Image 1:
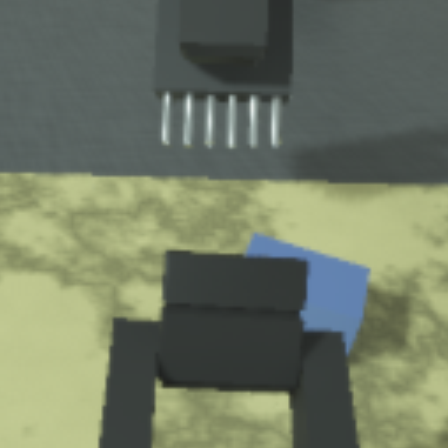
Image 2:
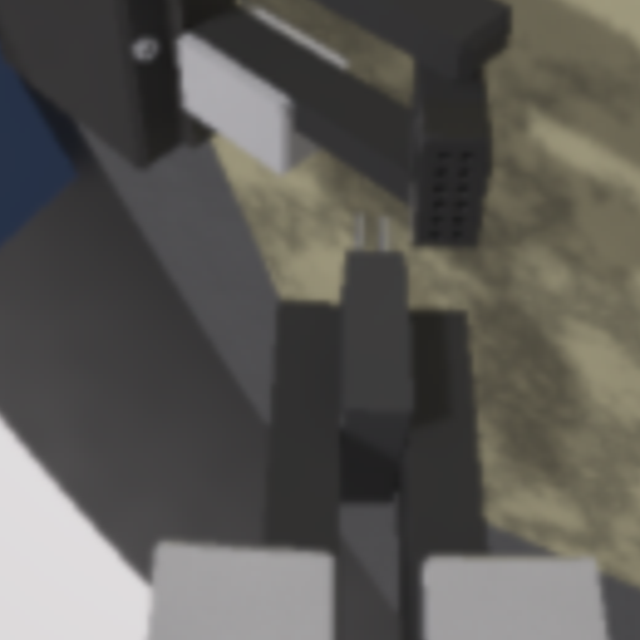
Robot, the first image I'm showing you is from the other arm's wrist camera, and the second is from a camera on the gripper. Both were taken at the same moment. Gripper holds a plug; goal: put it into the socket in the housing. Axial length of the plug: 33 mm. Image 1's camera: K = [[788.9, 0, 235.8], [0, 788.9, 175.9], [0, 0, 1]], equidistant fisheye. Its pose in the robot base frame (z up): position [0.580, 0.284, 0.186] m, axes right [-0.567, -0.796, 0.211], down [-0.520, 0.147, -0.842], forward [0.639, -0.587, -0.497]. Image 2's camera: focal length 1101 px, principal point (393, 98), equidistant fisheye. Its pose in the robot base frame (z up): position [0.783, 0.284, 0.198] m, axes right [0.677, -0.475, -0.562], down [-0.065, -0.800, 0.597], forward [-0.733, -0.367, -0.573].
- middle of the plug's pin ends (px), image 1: (220, 145)
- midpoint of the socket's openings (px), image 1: (235, 254)
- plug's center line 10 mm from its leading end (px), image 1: (222, 85)
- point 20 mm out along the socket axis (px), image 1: (242, 143)
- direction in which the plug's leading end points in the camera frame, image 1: [-0.03, 1.00, -0.08]
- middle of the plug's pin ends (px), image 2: (367, 262)
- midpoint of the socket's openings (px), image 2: (451, 197)
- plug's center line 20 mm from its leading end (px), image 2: (368, 374)
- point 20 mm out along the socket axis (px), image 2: (459, 296)
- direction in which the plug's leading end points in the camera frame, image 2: [-0.02, -0.62, 0.78]
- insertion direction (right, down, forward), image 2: [-0.02, -0.65, 0.76]
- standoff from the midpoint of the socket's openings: 18 mm
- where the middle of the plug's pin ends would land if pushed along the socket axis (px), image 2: (367, 174)
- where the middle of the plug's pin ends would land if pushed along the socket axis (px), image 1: (212, 254)
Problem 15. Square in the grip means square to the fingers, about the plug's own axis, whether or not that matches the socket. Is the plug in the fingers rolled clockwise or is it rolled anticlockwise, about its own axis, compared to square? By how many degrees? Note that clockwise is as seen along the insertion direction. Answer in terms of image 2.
0°
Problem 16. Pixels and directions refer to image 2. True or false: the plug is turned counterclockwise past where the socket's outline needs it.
False
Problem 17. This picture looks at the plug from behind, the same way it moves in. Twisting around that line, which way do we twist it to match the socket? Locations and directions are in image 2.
Counterclockwise.
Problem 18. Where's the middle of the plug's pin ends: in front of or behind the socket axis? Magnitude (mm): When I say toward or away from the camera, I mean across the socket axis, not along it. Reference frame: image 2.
6 mm in front
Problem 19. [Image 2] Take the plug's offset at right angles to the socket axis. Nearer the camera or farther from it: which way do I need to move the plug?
Farther from it.
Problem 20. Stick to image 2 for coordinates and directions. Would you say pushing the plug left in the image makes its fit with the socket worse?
Yes
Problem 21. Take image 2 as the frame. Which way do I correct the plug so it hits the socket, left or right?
right
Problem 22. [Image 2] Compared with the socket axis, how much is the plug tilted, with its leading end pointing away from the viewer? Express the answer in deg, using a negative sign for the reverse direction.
2
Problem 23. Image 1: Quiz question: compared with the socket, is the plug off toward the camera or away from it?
Toward it
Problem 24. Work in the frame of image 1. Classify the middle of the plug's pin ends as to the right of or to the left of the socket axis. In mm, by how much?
4 mm left
